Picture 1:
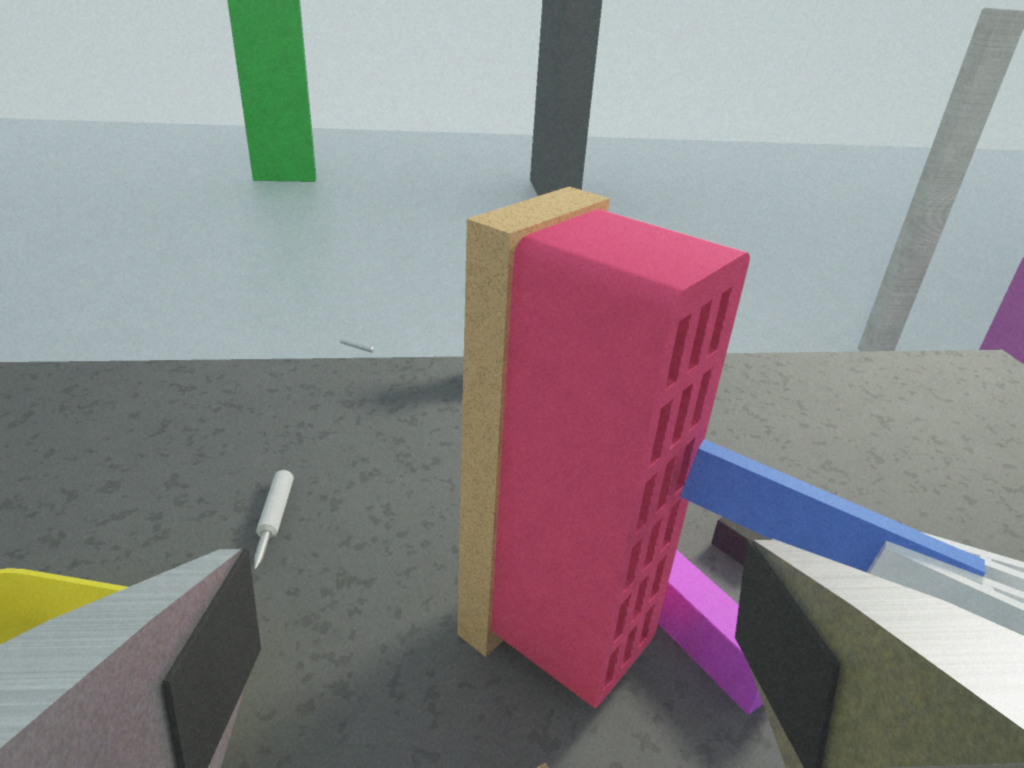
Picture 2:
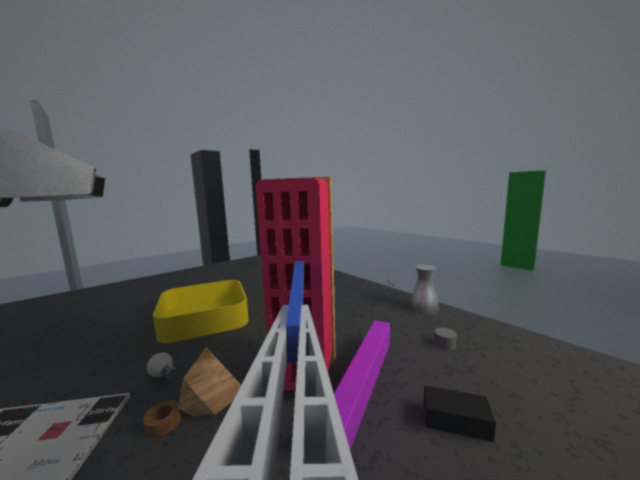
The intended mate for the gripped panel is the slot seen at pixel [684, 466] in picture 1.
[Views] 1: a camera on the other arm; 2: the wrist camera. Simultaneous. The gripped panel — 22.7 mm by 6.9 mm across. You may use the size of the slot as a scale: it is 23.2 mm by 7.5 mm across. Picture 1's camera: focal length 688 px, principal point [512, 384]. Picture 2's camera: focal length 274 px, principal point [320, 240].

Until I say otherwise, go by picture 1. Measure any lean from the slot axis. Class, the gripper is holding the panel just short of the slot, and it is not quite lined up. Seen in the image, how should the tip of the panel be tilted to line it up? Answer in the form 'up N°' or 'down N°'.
up 2°

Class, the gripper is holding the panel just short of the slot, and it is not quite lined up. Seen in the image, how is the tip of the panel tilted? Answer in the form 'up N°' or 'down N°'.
down 2°

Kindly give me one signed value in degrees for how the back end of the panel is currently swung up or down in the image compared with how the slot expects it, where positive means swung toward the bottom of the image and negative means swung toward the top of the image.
-2°

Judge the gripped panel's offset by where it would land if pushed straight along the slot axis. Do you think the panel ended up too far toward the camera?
Yes

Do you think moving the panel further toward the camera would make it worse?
Yes

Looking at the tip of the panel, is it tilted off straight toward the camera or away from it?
Toward
